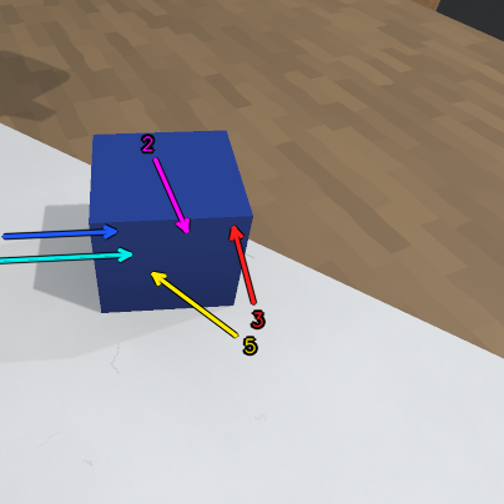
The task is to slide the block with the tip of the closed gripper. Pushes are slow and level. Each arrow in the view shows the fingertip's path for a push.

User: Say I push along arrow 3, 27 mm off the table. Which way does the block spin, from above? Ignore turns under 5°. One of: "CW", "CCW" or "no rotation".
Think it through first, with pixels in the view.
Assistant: The push goes from [253, 302] to [233, 228].
In the view, it goes mostly up.
The center of mass is at [164, 221].
The push's line passes right of the center of mass.
Pushing up, right of the center of mass, turns it counterclockwise.
Answer: CCW
